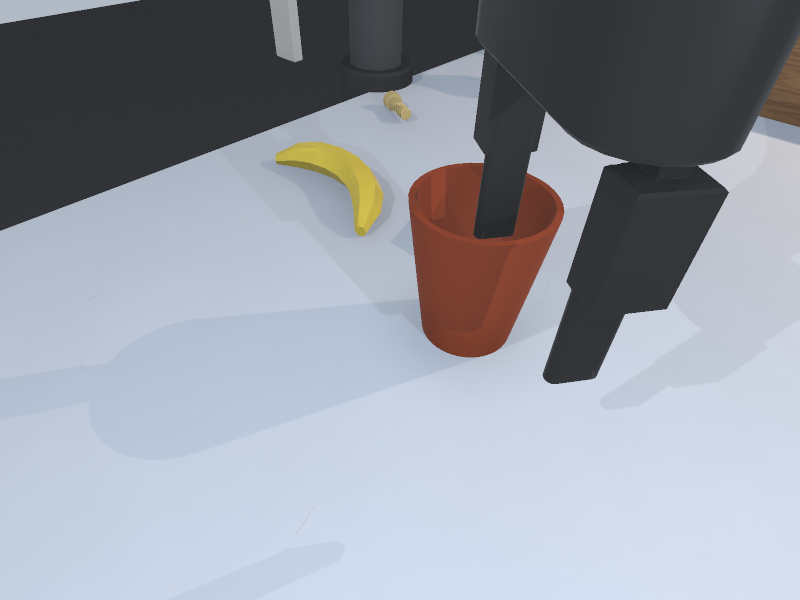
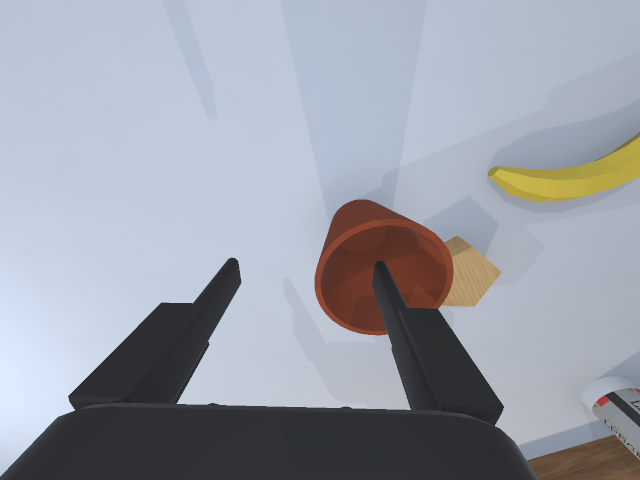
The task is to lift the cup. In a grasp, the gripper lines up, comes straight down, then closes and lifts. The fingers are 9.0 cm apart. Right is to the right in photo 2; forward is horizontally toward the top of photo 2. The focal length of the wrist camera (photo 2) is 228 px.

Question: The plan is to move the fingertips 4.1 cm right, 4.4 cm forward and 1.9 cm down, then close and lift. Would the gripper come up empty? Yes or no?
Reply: Yes
